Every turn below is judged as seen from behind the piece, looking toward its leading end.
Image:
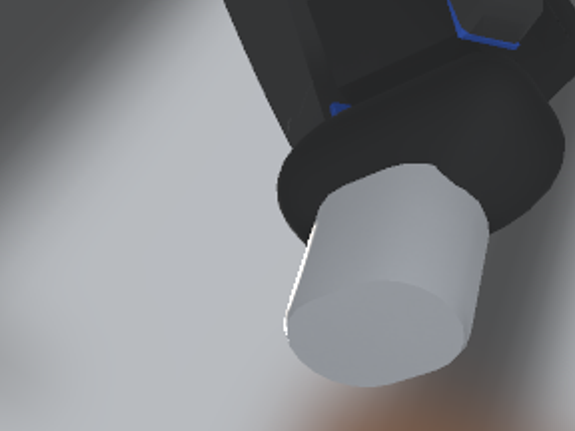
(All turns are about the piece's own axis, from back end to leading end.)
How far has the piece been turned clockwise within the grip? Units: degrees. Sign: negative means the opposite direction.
-28
